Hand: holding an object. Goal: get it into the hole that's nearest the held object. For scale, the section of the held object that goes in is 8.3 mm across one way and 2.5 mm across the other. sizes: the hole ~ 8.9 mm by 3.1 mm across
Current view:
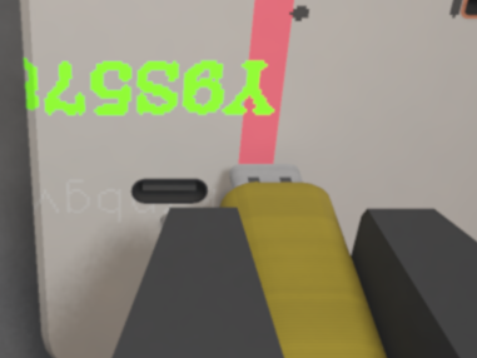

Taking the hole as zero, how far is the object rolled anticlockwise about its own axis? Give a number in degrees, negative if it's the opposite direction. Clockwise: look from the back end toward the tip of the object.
-1
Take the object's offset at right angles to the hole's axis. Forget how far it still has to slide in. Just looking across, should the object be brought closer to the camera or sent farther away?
farther away
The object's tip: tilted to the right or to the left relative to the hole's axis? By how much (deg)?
right, 1°
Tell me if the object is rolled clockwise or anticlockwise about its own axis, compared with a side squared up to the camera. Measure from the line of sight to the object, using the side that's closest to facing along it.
clockwise
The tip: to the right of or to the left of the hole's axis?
right
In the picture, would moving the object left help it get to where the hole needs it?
Yes
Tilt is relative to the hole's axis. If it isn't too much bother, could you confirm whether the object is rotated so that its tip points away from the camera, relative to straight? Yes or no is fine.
No
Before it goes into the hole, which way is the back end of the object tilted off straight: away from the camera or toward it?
The back end is tilted 5° away from the camera.
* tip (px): [263, 171]
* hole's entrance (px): [169, 191]
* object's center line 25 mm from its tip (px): [304, 328]
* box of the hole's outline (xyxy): [134, 180, 205, 201]
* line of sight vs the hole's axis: 33°
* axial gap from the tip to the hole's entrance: 2.4 mm
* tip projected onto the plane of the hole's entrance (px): [260, 161]
